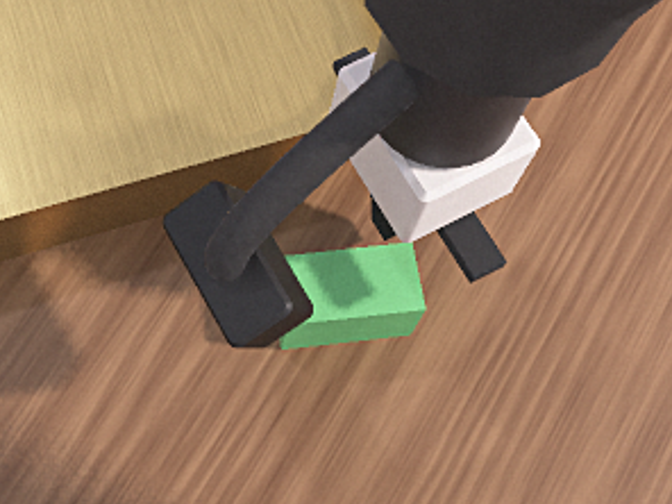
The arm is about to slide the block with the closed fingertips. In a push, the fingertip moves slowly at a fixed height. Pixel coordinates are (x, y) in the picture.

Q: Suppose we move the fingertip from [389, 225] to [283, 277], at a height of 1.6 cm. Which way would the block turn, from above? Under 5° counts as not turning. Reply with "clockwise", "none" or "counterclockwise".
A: counterclockwise
